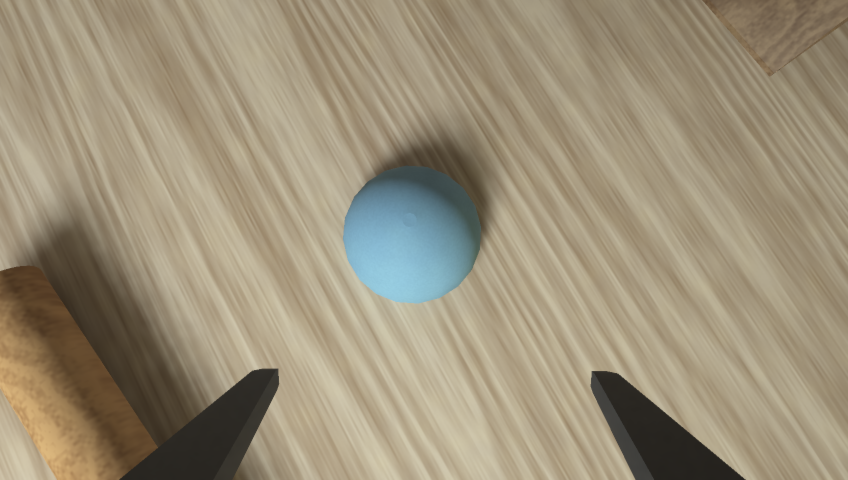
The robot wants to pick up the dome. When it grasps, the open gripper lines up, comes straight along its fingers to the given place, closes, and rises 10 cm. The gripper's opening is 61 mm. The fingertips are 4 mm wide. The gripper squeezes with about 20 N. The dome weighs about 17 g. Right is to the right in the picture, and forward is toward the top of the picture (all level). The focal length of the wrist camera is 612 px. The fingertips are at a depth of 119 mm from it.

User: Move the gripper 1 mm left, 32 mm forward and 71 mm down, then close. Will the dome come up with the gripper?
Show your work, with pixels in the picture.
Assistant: Open fingertips: (335, 264) and (527, 265)
Their height above the table: 16 mm
Way in: clear.
The fingers overlap it by 4 mm from their tips.
They meet a corner or a slope.
That's too steep for friction to hold.
Answer: No.
